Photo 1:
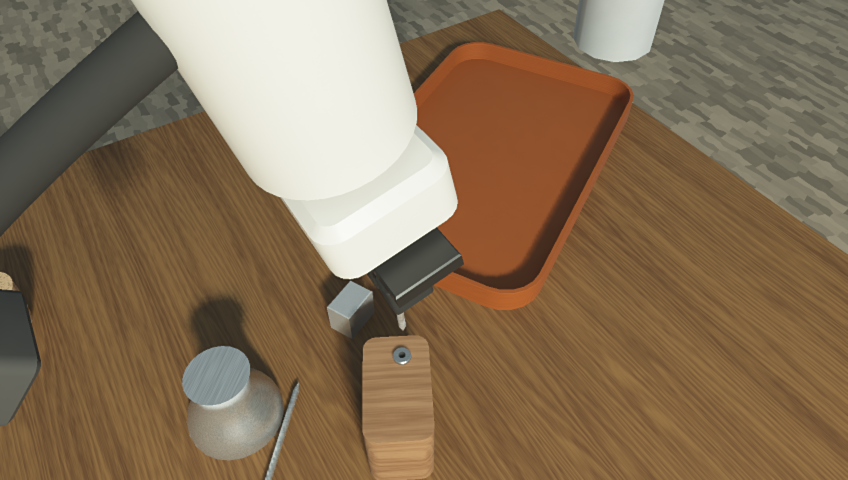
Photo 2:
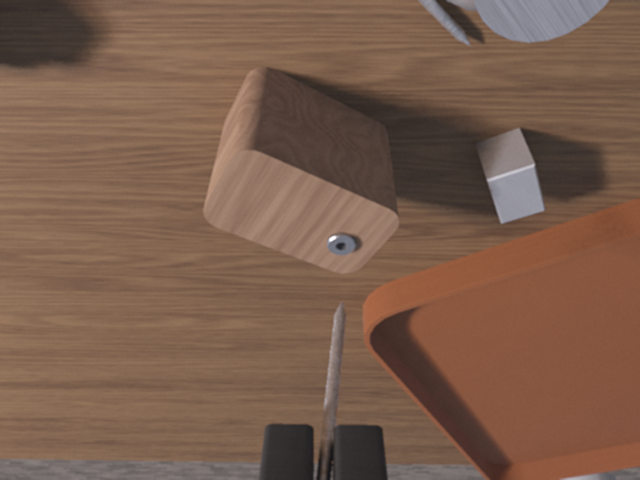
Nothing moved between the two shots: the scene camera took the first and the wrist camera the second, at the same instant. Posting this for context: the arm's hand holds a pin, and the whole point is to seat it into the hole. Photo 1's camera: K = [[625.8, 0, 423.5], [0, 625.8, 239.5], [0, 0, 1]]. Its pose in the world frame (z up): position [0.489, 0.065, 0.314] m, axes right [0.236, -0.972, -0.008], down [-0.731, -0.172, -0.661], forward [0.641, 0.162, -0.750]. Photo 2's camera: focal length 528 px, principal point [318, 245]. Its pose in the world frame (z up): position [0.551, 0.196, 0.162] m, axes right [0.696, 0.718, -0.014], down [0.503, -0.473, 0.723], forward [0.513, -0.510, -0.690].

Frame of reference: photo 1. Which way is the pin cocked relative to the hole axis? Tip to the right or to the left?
right
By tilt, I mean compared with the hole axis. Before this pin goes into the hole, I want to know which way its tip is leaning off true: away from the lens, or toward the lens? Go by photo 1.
Away from the lens
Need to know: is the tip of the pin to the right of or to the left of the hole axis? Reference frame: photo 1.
right
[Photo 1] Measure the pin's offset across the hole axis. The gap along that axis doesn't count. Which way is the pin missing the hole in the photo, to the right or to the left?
It's missing it to the right.
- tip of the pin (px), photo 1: [403, 329]
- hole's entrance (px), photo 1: [401, 354]
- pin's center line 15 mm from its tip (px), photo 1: [400, 315]
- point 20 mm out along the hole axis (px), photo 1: [400, 332]
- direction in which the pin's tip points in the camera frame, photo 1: [0.05, 0.55, 0.83]
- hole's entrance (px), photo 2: [341, 246]
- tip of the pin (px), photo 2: [341, 302]
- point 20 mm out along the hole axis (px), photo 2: [342, 296]
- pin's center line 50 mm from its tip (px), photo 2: [324, 470]
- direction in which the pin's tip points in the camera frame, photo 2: [0.11, -0.64, 0.76]
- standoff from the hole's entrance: 21 mm
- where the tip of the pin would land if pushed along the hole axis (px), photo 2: [340, 249]
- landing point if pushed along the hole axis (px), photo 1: [404, 353]
